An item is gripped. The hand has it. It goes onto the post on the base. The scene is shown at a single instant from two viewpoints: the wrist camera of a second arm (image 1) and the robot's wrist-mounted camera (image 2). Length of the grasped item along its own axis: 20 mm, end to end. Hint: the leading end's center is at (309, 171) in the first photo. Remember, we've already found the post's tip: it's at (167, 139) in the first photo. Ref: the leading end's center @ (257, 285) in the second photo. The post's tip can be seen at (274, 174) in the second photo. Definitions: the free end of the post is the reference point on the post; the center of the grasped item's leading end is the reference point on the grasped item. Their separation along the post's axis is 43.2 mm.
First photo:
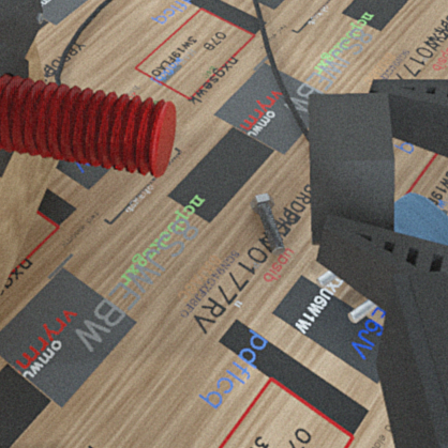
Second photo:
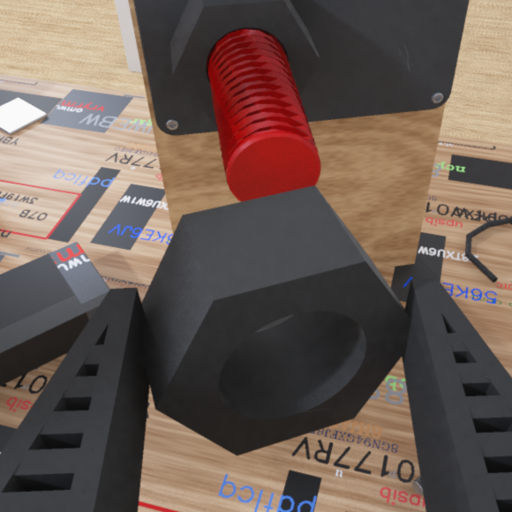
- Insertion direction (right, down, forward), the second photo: [-0.17, -0.71, 0.69]
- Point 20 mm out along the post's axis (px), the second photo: (288, 230)
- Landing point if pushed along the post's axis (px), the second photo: (231, 147)
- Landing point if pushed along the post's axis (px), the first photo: (156, 145)
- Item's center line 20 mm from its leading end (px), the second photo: (293, 366)
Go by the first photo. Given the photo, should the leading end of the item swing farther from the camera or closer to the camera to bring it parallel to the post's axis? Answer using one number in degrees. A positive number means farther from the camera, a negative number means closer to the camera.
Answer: +2
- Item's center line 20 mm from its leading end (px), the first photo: (385, 171)
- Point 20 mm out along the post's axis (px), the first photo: (233, 150)
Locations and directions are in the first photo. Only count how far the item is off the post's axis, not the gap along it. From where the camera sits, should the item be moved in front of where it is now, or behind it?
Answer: behind
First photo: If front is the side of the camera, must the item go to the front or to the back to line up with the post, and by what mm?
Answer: To the back, 13 mm.
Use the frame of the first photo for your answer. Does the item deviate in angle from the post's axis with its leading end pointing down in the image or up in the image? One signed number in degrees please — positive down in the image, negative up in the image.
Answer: +10
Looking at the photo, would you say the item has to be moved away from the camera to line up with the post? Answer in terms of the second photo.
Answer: Yes
